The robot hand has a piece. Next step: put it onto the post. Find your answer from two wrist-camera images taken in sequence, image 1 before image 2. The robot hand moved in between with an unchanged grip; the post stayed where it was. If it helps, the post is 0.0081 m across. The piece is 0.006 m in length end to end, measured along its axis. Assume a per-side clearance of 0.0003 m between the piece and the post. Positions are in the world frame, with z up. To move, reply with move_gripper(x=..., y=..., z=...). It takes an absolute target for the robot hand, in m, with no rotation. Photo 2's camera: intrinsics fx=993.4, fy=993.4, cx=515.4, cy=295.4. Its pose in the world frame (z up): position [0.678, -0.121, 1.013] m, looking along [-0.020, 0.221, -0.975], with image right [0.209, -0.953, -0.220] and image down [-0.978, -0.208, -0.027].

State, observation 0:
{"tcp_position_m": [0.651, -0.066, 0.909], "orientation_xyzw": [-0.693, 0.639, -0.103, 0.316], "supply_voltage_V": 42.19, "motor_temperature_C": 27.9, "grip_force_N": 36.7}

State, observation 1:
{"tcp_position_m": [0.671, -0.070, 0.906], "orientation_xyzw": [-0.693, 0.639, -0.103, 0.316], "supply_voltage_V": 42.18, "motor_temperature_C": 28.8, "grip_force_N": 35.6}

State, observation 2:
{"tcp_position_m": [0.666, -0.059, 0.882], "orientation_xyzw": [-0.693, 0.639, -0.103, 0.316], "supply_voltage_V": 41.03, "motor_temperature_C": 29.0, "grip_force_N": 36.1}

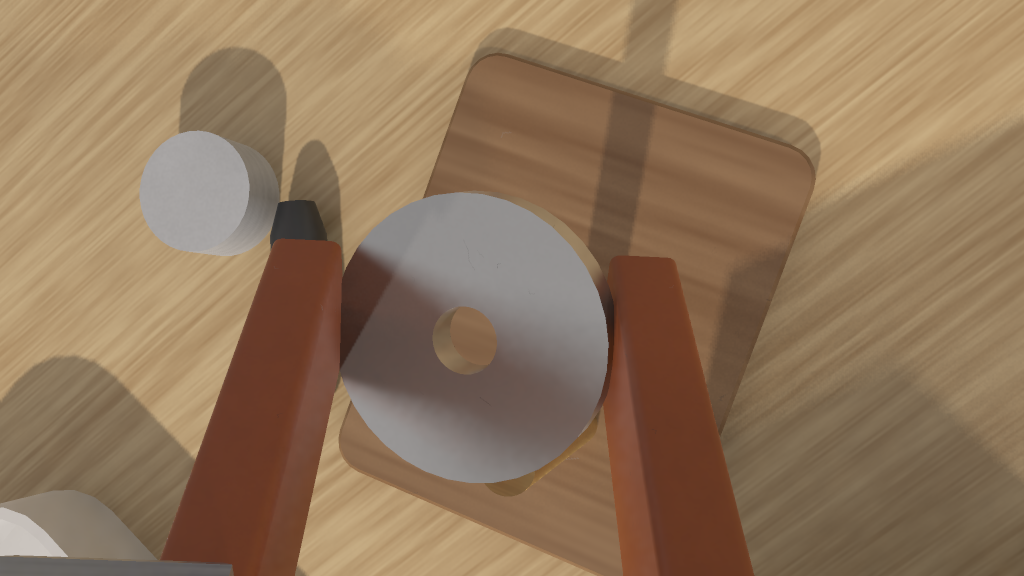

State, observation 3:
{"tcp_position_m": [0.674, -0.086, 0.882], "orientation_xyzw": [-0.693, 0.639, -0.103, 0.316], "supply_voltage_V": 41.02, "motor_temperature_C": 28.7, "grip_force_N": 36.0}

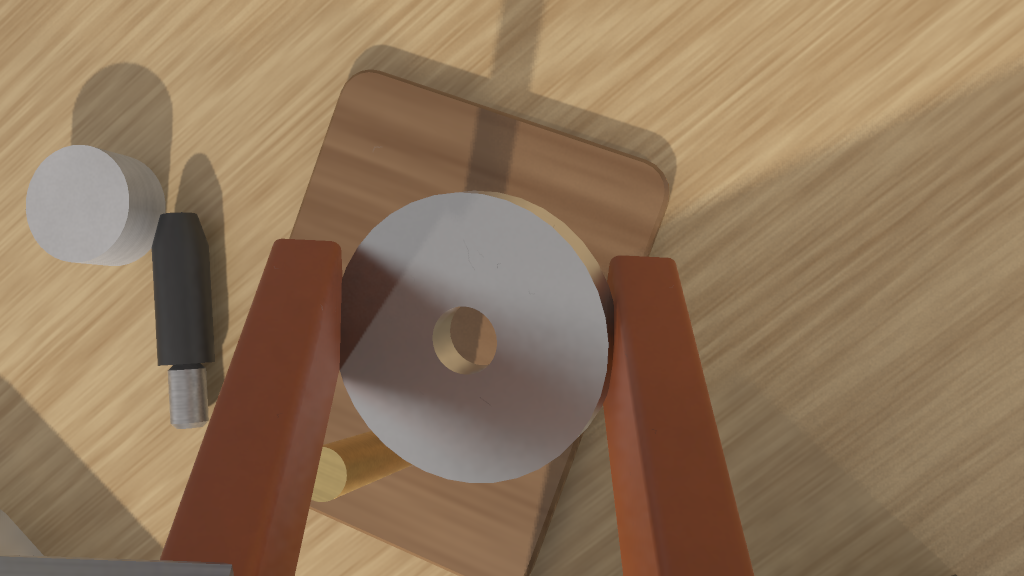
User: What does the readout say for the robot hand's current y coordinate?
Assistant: -0.086 m

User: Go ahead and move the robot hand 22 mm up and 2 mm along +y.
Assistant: move_gripper(x=0.674, y=-0.084, z=0.904)

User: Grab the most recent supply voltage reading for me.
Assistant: 41.02 V
